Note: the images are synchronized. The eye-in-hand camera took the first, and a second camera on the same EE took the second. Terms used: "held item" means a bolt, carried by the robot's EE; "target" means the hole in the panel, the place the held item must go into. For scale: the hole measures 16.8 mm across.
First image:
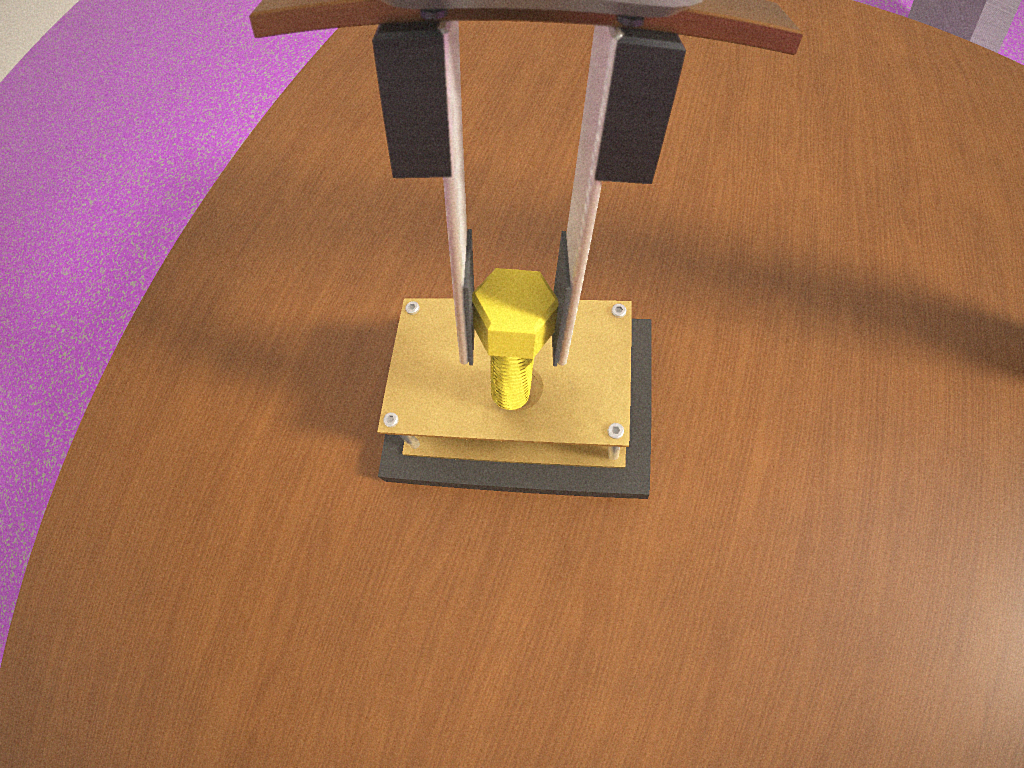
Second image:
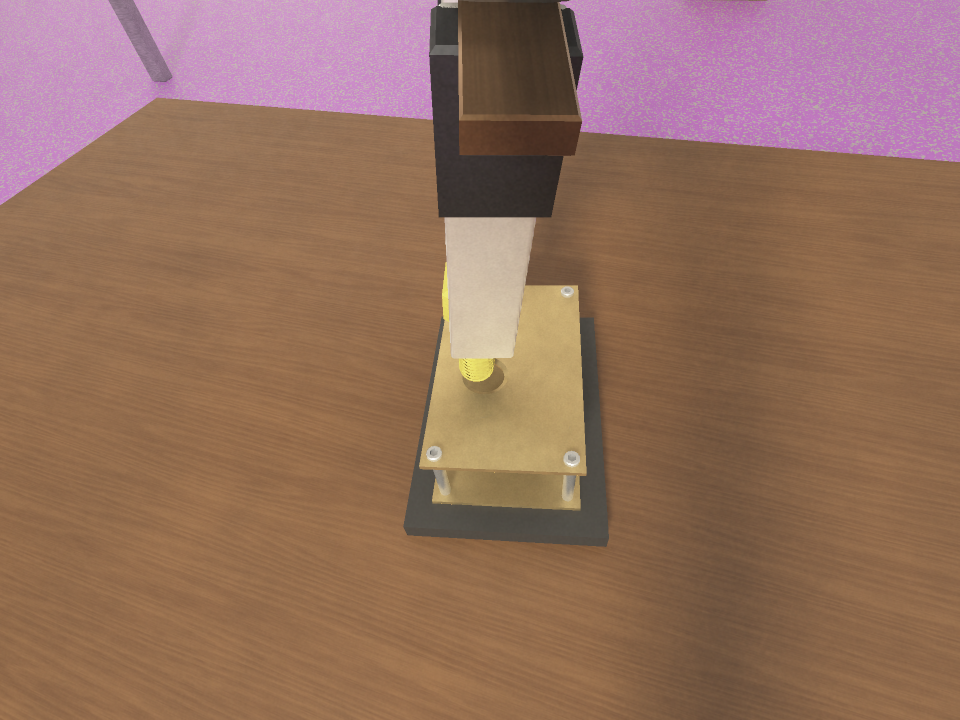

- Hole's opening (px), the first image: (518, 387)
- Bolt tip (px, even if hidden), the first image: (510, 393)
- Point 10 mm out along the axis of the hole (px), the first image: (514, 377)
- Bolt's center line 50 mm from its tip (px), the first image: (513, 321)
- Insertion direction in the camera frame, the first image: [0.14, 0.39, 0.91]
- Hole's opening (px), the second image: (485, 375)
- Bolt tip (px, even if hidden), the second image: (476, 366)
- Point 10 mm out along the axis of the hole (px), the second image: (483, 361)
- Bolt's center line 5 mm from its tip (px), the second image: (476, 361)
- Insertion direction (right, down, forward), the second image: [0.08, 0.63, 0.77]
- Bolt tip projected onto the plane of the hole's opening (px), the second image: (477, 370)
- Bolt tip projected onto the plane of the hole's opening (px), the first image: (511, 396)

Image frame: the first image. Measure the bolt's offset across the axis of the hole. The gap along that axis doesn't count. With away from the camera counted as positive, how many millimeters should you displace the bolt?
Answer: 3 mm

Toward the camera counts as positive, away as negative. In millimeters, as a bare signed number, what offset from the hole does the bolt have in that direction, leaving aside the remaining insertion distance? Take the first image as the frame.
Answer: 3

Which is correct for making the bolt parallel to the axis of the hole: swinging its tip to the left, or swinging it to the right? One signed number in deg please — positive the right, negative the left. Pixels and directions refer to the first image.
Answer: 11

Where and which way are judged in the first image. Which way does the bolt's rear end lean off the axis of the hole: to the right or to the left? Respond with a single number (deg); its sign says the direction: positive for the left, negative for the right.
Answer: -11

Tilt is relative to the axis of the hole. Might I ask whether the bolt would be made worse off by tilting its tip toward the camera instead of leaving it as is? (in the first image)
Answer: Yes

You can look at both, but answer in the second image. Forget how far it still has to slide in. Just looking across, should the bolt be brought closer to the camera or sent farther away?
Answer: closer

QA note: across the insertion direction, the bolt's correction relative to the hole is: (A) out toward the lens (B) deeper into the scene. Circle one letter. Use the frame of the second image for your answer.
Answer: A
